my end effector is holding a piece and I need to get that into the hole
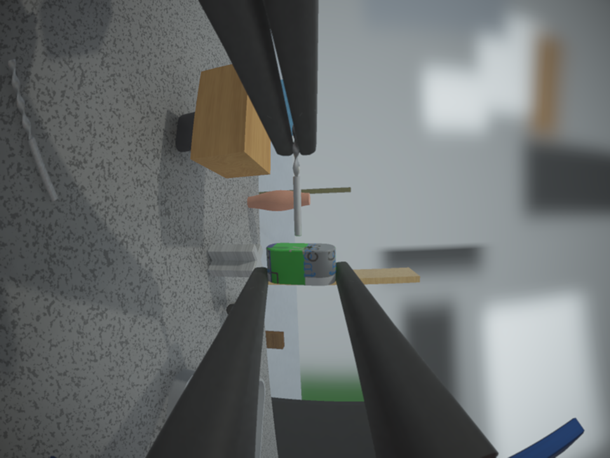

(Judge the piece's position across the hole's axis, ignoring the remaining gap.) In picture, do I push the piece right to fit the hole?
Yes
